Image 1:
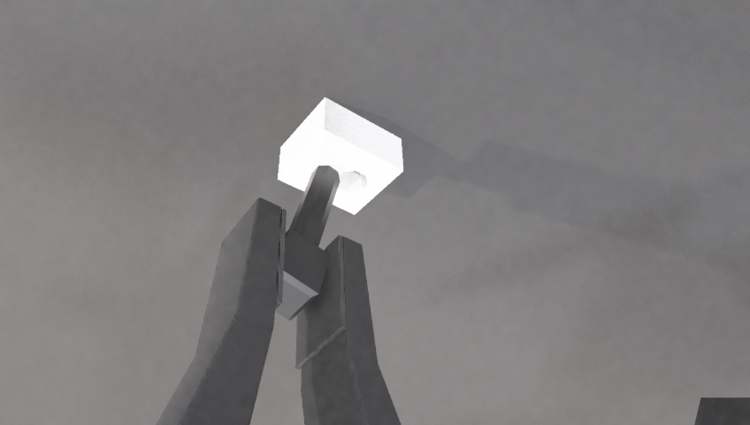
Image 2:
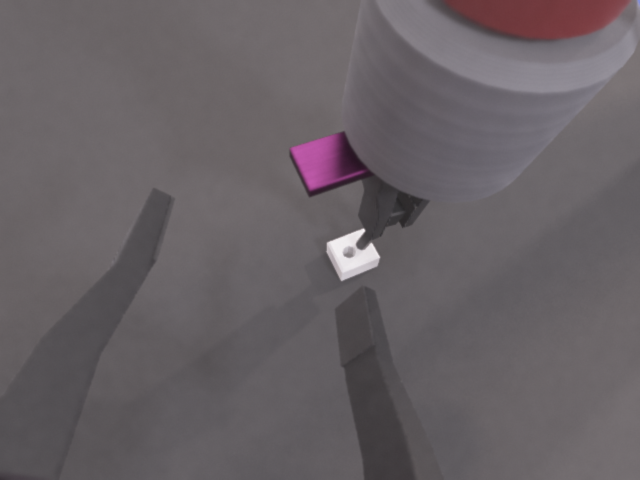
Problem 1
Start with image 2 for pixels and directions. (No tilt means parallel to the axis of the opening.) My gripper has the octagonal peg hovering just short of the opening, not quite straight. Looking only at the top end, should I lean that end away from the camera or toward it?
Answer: Toward the camera.
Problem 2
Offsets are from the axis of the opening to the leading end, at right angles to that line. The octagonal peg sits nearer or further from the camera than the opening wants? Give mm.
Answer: Further, 4.7 mm.
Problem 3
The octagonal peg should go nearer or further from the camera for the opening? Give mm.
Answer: Nearer, 4.7 mm.
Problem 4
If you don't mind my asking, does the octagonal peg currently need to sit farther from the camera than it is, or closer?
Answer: closer
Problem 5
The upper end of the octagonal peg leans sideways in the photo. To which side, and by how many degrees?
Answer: Right, 16.6°
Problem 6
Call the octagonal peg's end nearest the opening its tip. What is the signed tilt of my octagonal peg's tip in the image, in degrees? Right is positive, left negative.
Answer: -16.6°
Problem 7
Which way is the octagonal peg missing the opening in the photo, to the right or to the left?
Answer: It's missing it to the right.
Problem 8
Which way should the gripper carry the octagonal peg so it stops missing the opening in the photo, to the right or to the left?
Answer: It should carry it to the left.
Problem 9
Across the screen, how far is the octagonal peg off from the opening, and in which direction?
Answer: 6.3 mm to the right
